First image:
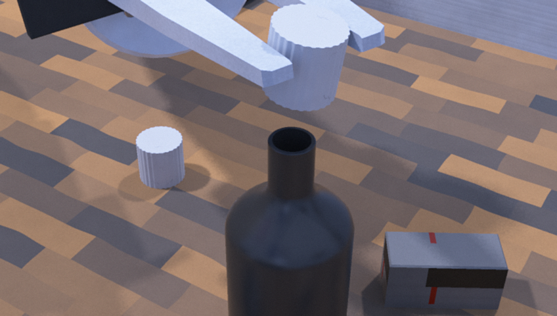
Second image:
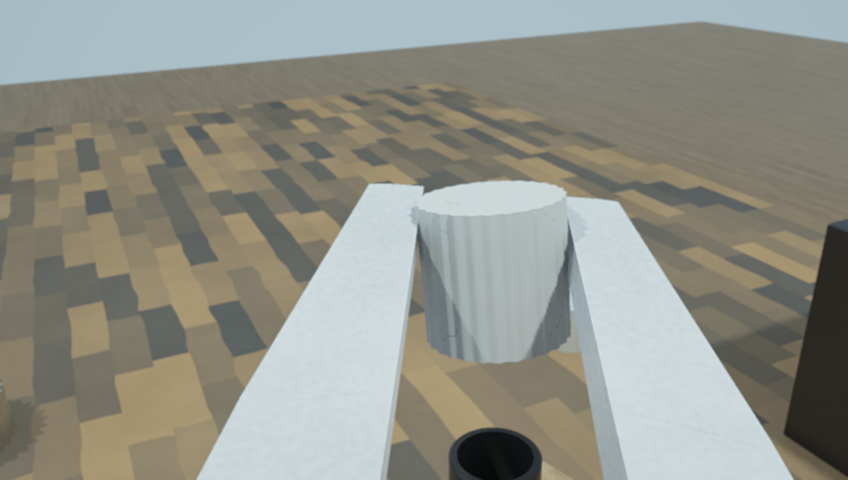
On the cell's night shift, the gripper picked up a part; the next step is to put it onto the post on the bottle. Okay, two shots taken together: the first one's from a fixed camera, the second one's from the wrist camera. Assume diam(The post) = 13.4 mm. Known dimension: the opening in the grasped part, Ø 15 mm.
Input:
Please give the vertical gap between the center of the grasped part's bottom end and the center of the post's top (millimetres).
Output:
18.5

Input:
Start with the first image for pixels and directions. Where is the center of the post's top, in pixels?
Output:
(291, 140)

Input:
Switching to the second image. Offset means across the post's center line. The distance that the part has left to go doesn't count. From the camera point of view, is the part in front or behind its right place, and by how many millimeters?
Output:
Behind, 2.8 mm

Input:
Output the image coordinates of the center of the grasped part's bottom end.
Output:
(498, 332)

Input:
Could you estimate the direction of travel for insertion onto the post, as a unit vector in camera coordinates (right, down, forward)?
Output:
[0.02, 0.92, 0.40]

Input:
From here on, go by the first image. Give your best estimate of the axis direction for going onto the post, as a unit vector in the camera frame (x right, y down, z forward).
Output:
[-0.01, 0.80, 0.61]

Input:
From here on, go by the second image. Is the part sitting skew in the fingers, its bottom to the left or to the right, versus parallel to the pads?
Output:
right

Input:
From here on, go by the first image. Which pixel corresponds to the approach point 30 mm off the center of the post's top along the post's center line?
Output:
(294, 43)

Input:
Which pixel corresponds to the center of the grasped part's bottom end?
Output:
(298, 87)

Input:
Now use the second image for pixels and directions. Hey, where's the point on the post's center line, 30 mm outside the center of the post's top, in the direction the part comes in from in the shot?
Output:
(500, 264)

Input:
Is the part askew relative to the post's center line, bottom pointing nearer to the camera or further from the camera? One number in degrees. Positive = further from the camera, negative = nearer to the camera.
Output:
-7

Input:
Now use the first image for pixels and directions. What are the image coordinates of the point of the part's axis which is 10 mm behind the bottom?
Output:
(304, 55)

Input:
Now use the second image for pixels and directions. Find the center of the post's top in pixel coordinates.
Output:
(495, 455)

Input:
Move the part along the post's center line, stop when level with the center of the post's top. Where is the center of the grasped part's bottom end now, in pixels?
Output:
(495, 442)

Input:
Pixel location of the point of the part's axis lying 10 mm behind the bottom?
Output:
(493, 262)

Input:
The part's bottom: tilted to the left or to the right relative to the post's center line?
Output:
right

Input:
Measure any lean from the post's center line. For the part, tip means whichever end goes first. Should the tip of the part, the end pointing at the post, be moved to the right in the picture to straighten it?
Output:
No

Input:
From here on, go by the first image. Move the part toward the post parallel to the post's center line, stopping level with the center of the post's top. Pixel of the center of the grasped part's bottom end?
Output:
(296, 145)
